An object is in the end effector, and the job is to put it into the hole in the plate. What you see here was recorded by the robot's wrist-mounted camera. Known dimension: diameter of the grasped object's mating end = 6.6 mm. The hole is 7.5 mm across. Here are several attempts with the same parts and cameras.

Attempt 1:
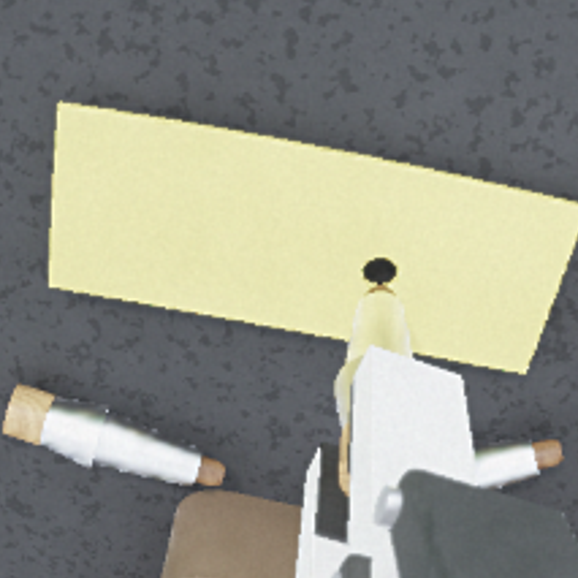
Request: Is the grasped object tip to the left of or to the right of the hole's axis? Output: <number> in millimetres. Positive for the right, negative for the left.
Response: 0.0
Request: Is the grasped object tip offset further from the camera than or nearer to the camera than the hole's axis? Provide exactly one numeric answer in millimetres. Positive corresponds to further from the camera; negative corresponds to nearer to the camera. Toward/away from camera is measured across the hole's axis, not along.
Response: 0.0
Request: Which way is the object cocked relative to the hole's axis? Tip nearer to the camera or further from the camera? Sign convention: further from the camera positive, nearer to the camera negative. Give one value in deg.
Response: 0
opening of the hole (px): (380, 273)

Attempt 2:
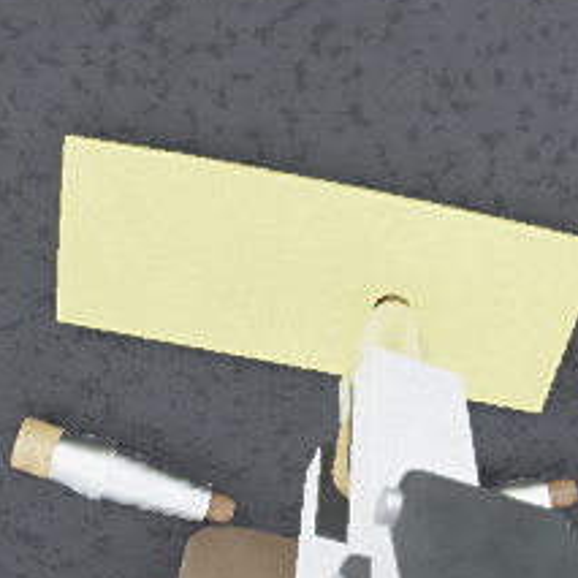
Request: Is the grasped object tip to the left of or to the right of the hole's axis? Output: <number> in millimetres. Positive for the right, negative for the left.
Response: 0.6
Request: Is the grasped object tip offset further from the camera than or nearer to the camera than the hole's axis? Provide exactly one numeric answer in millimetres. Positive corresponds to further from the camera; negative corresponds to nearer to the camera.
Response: -1.8
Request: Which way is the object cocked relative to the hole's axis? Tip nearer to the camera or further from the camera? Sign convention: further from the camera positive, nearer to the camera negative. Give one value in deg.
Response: 2
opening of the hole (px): (391, 311)

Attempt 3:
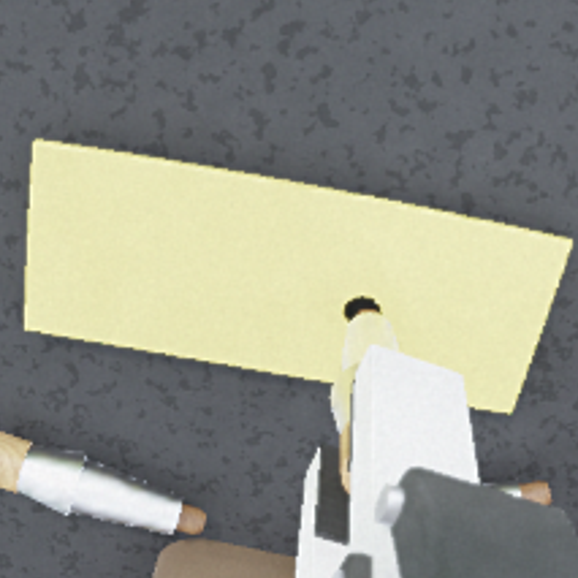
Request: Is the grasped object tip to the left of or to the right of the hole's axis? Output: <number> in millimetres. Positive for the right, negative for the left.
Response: 1.3
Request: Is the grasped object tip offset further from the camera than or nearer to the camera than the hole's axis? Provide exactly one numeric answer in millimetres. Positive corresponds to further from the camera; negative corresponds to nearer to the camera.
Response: 1.0
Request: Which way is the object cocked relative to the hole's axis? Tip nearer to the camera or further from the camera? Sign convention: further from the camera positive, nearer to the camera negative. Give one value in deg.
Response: 3
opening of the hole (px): (361, 313)

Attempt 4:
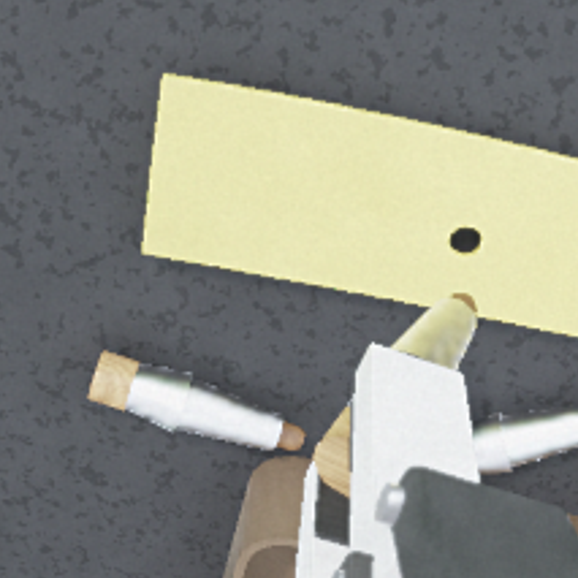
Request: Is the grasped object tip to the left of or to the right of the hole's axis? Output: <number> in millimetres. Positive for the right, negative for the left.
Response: -2.1
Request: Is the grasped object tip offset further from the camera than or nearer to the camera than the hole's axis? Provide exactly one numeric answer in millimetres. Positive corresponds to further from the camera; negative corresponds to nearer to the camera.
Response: 0.0
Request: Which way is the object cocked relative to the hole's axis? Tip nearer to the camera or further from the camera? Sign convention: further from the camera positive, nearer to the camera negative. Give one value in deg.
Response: 5
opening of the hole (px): (465, 242)

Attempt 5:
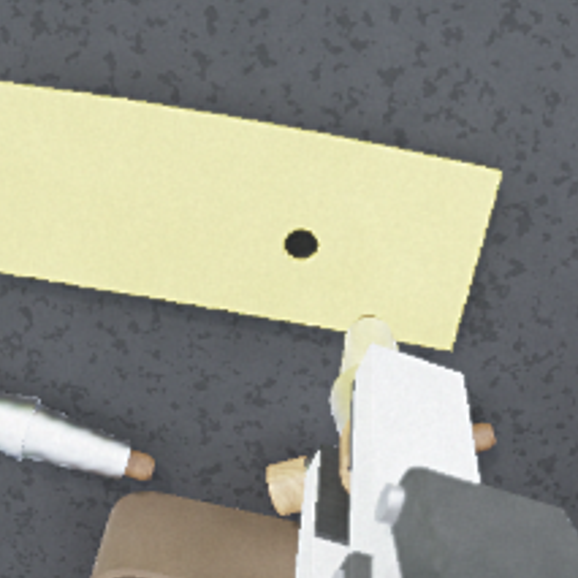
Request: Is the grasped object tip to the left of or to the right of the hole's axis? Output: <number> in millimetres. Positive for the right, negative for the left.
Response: 14.2
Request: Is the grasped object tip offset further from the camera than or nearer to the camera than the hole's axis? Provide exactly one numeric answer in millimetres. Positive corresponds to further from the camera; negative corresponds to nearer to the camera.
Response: 11.9
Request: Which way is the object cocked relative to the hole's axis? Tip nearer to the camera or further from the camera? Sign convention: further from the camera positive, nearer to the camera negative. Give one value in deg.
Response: 1
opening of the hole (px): (301, 246)

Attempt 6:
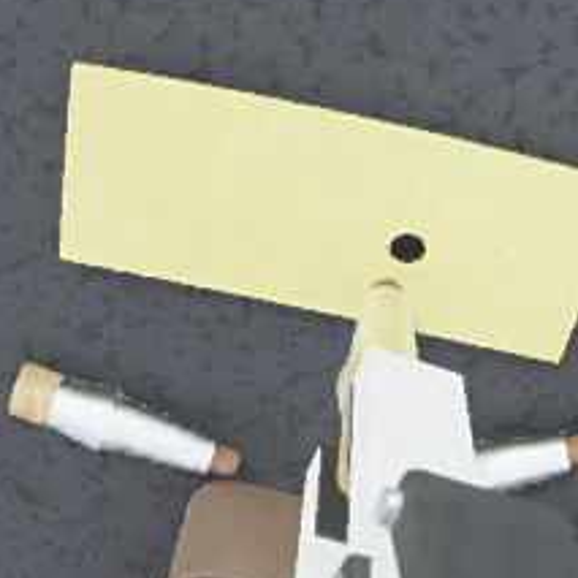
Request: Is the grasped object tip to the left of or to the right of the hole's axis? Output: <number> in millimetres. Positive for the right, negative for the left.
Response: -3.7
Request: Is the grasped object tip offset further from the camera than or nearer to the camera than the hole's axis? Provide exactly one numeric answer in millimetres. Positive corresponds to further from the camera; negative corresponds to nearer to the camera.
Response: 7.8
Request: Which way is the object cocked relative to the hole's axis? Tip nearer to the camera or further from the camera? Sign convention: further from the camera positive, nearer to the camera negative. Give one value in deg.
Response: -3
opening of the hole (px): (407, 251)

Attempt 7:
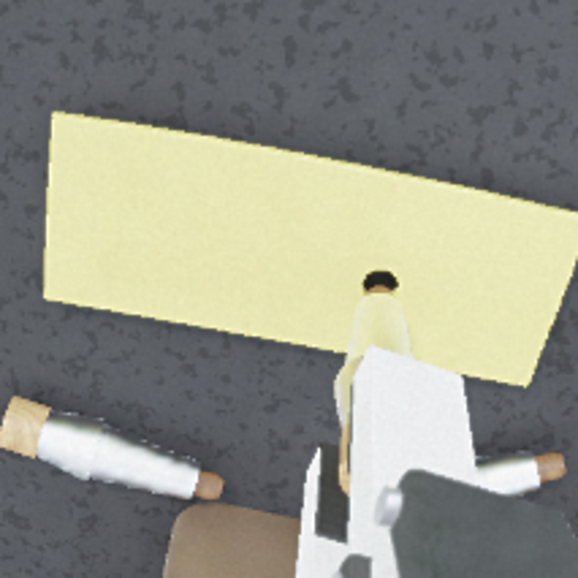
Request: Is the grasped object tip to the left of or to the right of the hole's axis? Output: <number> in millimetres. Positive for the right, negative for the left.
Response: -0.3
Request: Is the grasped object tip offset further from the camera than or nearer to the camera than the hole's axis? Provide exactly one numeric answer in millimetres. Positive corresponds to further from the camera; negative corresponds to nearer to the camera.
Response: -0.1
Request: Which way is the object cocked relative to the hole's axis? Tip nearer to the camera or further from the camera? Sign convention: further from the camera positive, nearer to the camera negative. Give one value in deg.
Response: 0
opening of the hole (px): (380, 286)

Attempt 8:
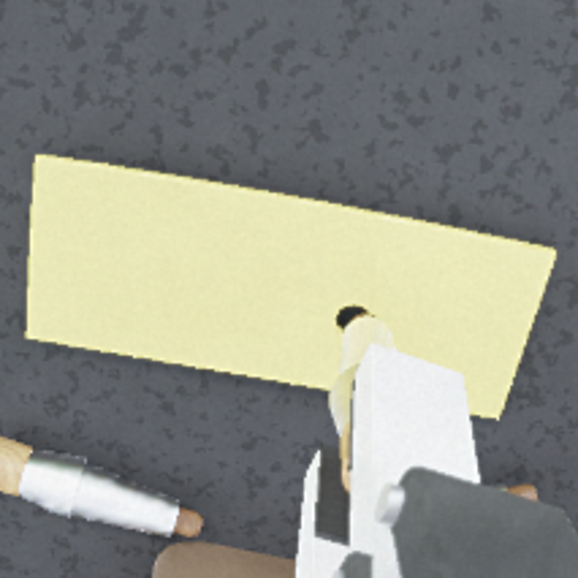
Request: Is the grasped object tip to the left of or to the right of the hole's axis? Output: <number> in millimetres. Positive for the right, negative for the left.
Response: 2.6
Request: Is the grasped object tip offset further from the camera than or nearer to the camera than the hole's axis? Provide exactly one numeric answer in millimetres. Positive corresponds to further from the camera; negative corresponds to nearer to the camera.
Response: -2.6
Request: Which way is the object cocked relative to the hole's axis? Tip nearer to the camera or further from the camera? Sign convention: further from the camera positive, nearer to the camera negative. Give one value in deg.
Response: 4
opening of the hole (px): (353, 321)
